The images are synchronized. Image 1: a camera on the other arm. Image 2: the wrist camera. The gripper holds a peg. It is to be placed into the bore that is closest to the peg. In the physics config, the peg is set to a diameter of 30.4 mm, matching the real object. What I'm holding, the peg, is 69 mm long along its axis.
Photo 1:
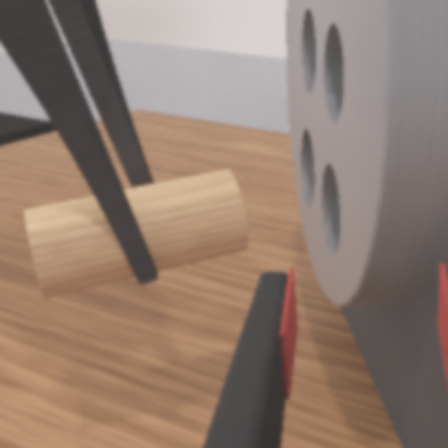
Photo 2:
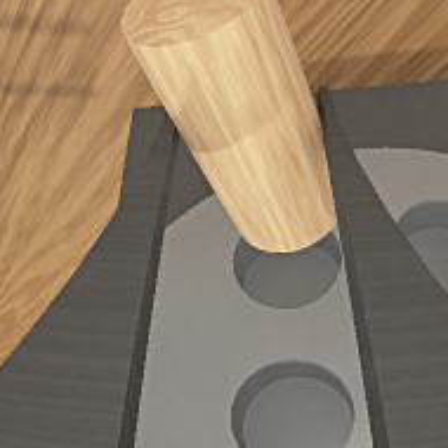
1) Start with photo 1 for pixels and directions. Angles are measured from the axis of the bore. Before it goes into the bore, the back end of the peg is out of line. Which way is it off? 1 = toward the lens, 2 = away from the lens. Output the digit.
1
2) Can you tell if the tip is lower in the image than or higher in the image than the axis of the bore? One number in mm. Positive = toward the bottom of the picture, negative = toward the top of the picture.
-2
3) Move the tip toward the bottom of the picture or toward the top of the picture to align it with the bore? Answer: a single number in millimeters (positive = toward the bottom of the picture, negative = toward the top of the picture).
+2
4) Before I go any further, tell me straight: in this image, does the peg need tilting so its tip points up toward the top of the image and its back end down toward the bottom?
No
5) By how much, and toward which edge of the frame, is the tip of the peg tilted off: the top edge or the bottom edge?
9.4° toward the top edge
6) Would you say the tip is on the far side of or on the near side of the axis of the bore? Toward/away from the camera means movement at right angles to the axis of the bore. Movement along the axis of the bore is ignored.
Far side
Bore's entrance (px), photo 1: (330, 209)
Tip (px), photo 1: (235, 210)
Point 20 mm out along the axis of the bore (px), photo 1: (277, 212)
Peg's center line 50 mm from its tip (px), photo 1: (93, 241)
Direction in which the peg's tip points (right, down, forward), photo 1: [0.91, -0.20, 0.36]
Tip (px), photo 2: (289, 204)
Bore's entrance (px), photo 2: (286, 258)
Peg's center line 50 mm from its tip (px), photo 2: (224, 66)
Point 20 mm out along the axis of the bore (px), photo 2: (280, 229)
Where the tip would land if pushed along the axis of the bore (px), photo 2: (298, 258)
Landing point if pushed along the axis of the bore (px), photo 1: (328, 205)
